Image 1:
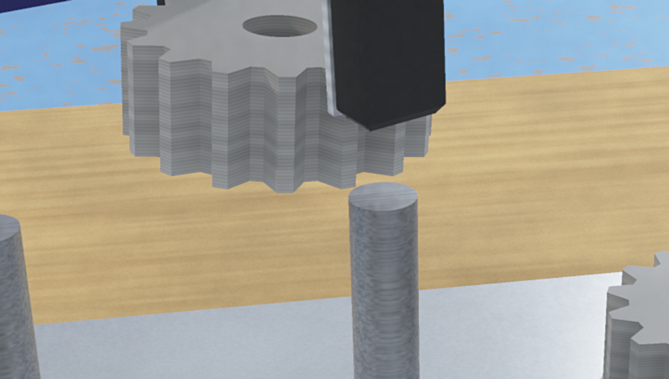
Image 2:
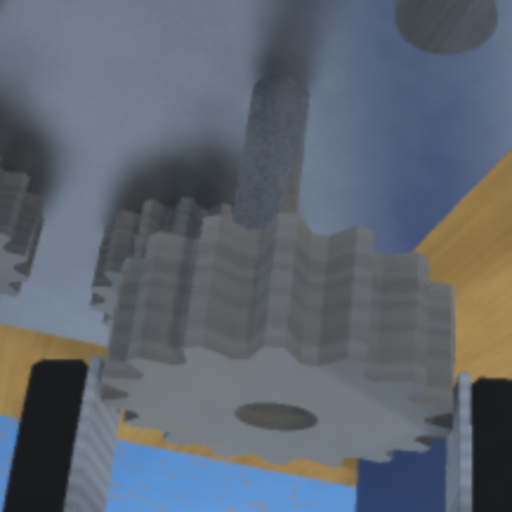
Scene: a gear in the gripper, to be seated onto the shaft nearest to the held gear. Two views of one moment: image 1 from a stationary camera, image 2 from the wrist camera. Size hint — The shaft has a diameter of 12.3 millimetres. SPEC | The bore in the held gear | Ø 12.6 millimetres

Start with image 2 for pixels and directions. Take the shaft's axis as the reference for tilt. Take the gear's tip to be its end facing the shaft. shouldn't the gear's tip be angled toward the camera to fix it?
no

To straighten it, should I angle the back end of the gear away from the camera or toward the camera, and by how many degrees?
Toward the camera, 4 degrees

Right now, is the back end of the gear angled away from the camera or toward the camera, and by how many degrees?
Away from the camera, 4 degrees

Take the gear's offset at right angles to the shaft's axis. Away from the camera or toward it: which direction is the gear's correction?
Away from the camera.

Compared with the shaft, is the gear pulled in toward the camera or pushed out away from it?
Pulled in

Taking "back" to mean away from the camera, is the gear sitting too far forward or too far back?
too far forward

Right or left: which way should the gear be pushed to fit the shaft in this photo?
It should be pushed to the left.

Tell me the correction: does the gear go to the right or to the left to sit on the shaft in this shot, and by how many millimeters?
To the left, 5 millimeters
